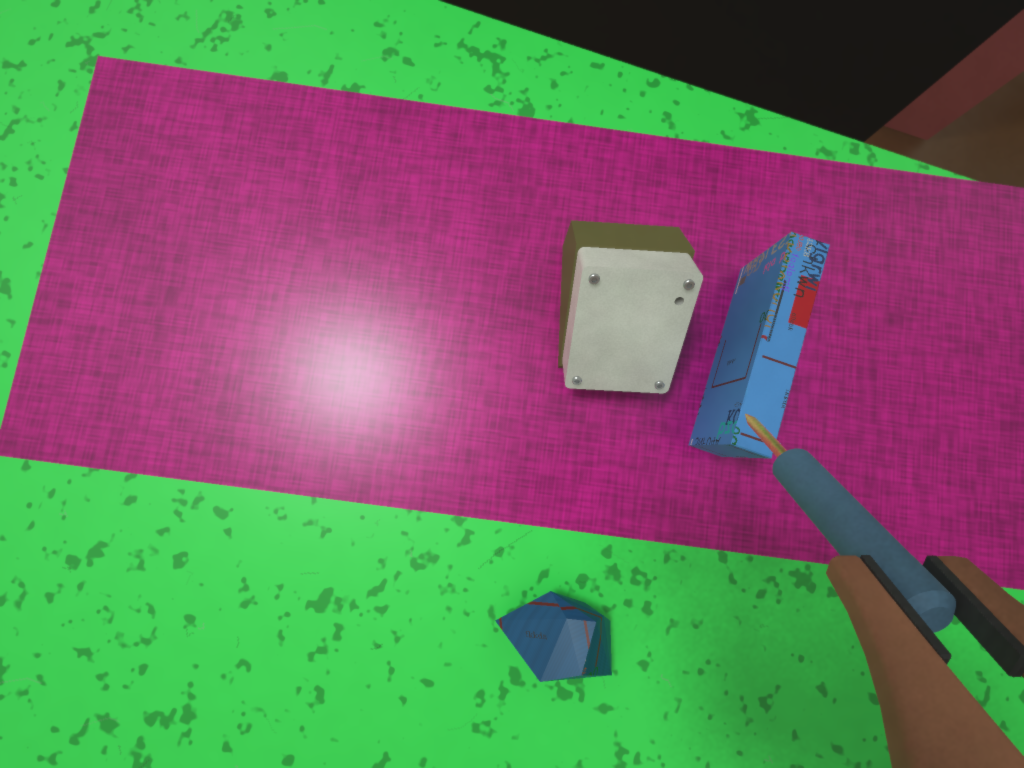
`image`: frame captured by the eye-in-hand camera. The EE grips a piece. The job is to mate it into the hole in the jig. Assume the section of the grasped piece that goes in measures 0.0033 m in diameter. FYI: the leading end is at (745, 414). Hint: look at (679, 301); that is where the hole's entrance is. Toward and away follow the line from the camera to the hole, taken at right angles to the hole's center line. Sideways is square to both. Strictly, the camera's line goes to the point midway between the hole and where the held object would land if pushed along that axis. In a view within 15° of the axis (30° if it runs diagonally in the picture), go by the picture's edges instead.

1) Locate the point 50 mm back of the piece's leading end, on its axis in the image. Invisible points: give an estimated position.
(836, 513)
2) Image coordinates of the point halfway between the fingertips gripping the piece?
(893, 563)
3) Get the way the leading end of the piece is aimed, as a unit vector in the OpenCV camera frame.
[-0.02, -0.42, 0.91]
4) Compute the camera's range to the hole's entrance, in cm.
23.9 cm
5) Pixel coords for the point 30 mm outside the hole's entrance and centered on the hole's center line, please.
(698, 337)
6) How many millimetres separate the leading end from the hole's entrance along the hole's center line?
73.4 mm
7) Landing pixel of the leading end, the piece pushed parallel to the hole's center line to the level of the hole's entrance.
(687, 305)
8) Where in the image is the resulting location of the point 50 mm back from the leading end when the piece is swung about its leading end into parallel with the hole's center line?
(815, 545)
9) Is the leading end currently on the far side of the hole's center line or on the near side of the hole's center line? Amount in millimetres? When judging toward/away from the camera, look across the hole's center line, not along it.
far side, 3.9 mm
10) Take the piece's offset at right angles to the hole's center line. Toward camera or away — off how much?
3.9 mm away from the camera.
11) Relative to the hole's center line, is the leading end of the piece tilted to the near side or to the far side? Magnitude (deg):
far side, 9°
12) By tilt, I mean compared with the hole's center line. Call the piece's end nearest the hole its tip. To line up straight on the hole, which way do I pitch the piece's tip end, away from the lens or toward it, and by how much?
Toward the lens, 9°
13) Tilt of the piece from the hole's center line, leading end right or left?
left
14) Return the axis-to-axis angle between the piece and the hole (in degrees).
13°
